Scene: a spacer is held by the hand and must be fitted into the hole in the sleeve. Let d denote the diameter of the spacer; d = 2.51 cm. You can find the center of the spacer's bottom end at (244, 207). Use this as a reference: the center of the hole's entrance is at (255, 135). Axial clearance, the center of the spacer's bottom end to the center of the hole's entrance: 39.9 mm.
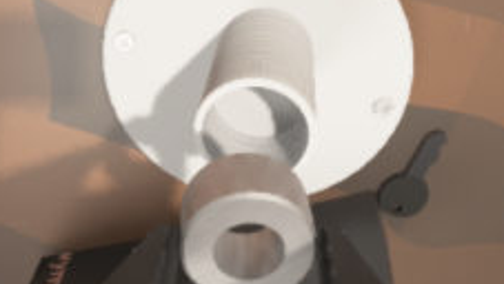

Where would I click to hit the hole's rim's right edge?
(309, 141)

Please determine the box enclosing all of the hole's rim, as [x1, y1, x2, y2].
[201, 86, 309, 180]

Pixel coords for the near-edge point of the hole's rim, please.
(261, 86)

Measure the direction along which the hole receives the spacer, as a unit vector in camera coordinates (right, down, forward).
[0.05, -0.42, 0.91]

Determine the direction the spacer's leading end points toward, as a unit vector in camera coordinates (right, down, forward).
[-0.08, -0.39, 0.92]

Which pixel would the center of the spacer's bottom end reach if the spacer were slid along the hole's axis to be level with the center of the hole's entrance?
(256, 114)

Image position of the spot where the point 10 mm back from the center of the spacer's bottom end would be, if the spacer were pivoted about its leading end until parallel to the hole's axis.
(240, 238)

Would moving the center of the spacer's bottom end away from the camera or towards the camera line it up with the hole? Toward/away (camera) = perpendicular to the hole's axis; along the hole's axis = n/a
away

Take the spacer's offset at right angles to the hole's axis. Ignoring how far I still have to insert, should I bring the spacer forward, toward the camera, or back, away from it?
I should bring it back.

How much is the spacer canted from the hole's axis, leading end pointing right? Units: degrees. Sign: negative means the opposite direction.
-7

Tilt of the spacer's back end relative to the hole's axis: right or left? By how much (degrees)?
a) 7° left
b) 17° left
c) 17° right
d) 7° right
d
